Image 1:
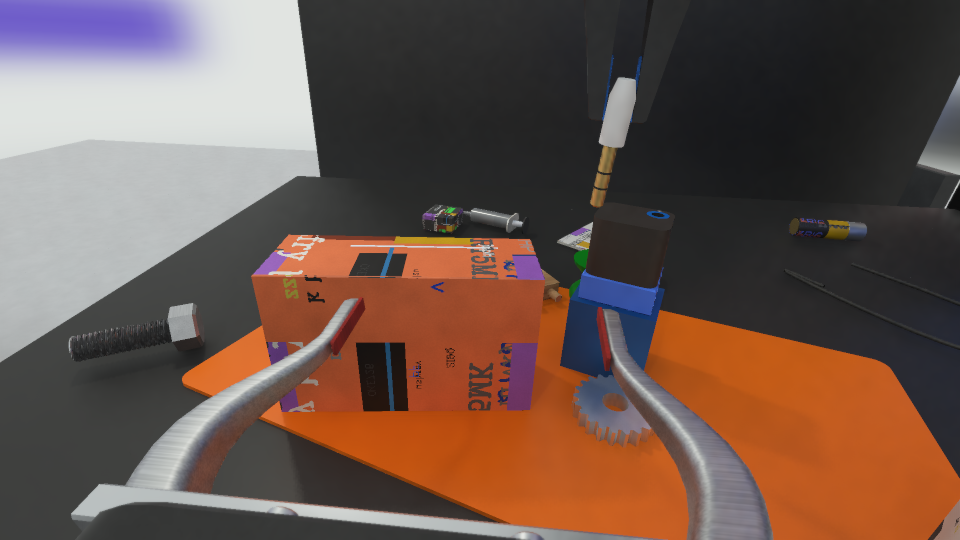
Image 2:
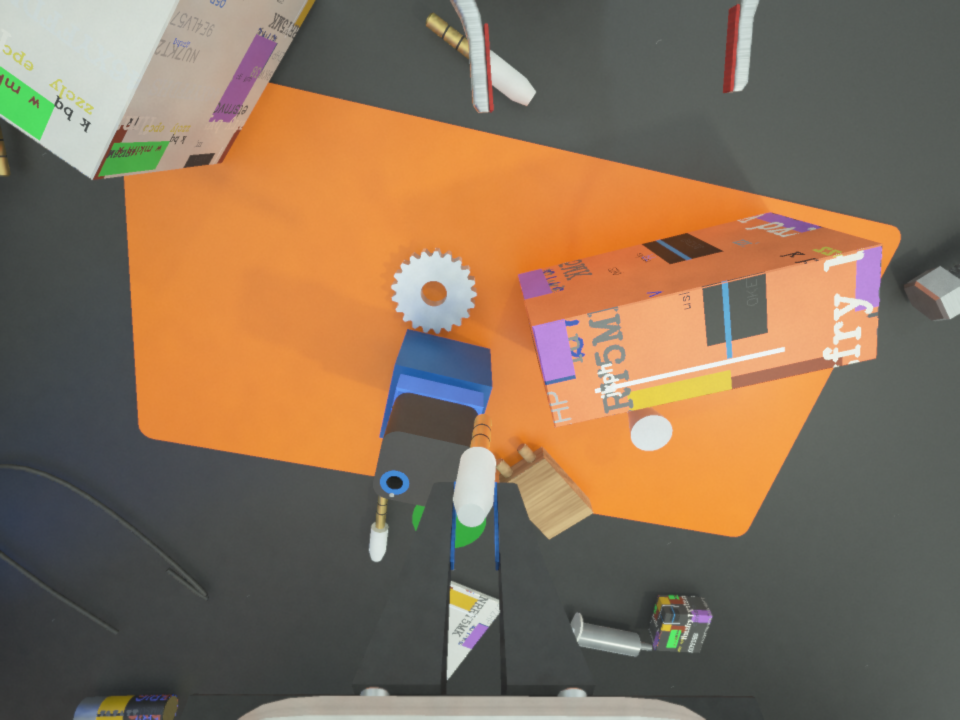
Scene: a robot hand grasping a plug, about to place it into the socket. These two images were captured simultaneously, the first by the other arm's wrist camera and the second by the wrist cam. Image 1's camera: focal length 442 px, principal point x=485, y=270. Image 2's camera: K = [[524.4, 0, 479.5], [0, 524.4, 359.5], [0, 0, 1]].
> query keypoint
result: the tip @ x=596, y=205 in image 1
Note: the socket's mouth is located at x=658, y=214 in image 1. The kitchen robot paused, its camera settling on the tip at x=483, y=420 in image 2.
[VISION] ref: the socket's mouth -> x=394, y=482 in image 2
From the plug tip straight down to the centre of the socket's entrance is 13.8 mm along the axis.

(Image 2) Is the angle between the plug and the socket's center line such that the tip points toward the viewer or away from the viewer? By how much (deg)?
3.9° away
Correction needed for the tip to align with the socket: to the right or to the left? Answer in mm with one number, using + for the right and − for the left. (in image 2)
-31.2
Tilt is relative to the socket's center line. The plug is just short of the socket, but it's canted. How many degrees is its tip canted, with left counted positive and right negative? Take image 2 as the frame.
-4.4°
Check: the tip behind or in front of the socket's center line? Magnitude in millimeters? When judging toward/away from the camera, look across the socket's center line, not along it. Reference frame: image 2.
42.8 mm in front
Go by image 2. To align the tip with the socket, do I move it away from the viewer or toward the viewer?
Away
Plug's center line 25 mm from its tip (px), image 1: x=608, y=154
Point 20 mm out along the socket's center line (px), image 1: x=666, y=179
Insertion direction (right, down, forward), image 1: [-0.04, 0.89, 0.45]
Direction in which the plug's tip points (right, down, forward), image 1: [-0.09, 0.84, 0.53]
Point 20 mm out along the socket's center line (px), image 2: x=387, y=514
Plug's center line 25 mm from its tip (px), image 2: x=479, y=454
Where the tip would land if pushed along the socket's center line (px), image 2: x=483, y=402
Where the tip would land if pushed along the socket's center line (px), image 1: x=592, y=231
